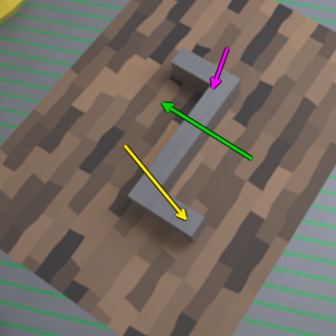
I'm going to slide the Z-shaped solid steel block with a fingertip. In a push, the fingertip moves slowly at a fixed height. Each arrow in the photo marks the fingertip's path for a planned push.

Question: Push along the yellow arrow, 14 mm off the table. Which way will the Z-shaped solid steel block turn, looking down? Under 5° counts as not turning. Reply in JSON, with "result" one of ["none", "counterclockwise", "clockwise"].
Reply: {"result": "counterclockwise"}
